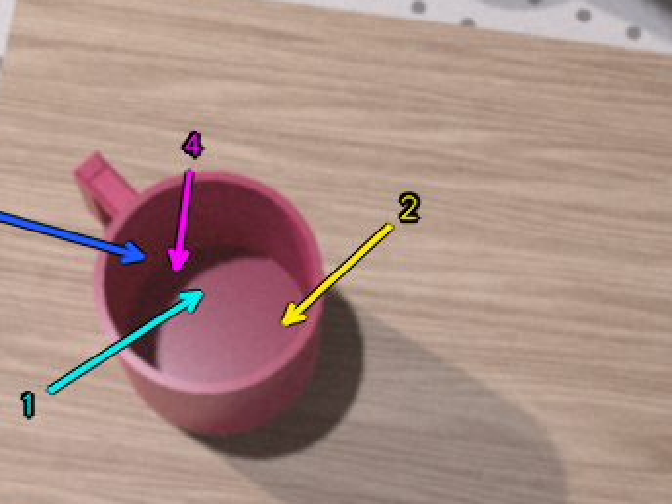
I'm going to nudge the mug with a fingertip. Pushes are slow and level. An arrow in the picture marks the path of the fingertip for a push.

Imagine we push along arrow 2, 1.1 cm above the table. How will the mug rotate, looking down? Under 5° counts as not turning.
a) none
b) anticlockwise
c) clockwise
c
